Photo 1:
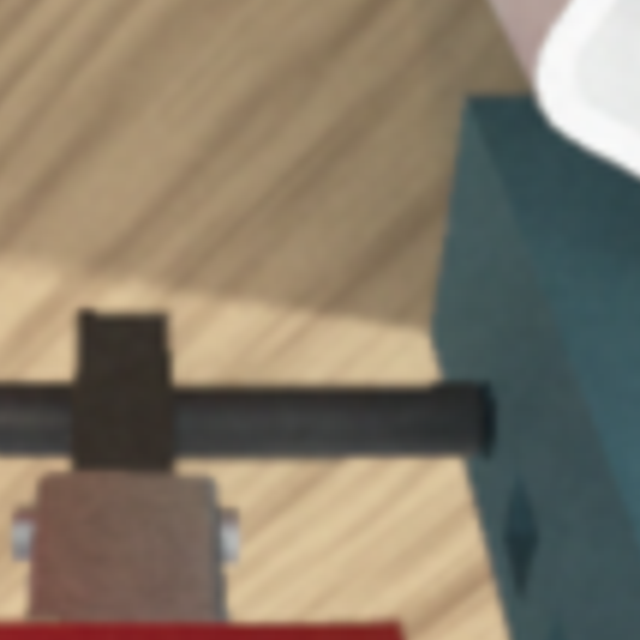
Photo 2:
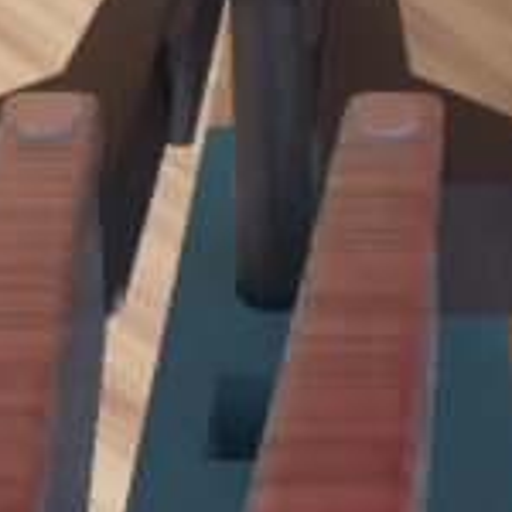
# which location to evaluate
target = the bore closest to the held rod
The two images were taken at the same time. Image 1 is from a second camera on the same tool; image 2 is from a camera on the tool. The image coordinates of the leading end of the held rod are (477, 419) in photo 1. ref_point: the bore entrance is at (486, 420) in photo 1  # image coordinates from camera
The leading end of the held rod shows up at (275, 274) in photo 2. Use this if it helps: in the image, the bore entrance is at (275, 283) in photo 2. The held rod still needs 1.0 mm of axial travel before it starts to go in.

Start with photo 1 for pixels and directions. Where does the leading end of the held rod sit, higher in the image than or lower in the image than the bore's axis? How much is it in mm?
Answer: 0.2 mm higher
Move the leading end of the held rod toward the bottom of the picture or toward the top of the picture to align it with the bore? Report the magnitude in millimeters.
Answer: 0.2 mm down
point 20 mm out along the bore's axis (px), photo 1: (313, 423)
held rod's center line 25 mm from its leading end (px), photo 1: (259, 422)
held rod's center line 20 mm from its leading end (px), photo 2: (272, 118)
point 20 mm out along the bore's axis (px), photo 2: (272, 128)
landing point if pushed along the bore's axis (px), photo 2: (275, 281)
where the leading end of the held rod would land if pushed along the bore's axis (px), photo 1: (485, 418)
